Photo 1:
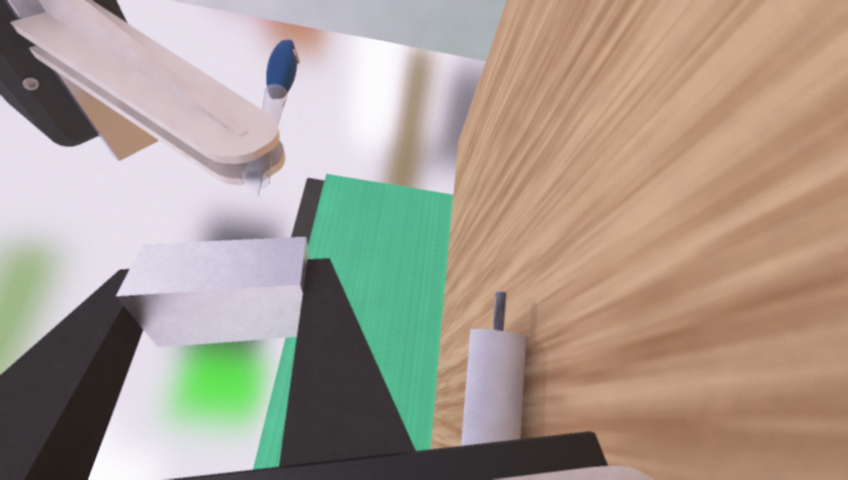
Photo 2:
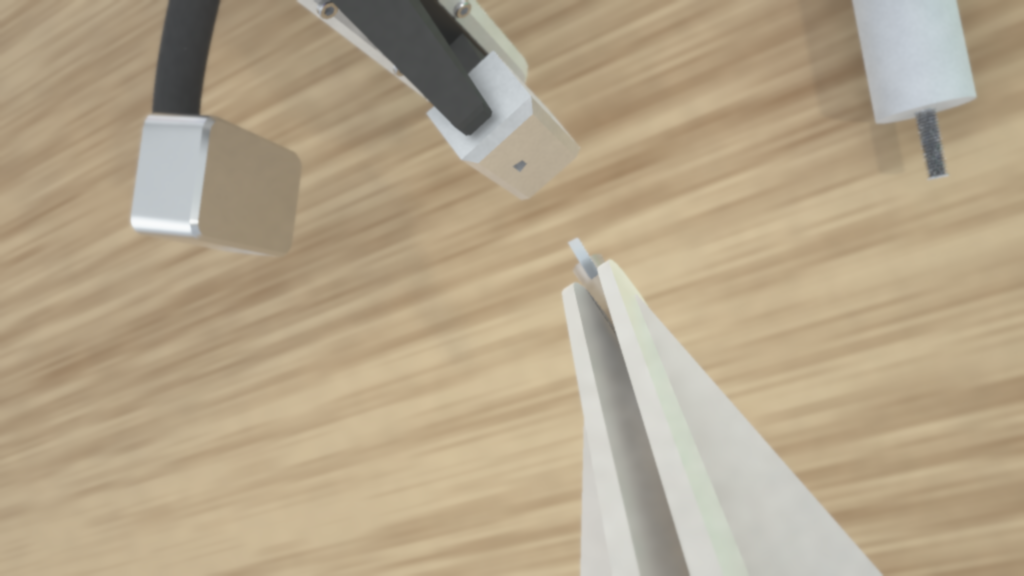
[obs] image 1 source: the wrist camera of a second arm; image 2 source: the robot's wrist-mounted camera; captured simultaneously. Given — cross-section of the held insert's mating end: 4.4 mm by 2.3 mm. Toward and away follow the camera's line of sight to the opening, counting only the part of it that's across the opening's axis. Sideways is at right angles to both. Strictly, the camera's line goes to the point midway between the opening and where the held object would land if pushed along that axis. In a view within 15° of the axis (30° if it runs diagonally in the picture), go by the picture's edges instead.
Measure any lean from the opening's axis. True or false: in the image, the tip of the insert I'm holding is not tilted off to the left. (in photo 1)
True
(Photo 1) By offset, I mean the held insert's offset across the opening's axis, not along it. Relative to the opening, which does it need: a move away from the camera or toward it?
away
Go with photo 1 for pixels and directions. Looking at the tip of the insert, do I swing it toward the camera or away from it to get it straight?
Toward
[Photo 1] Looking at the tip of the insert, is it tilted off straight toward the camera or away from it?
Away
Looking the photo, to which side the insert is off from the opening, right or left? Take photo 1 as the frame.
Right
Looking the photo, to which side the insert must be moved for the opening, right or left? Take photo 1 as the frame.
Left
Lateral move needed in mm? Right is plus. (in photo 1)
-0.8 mm
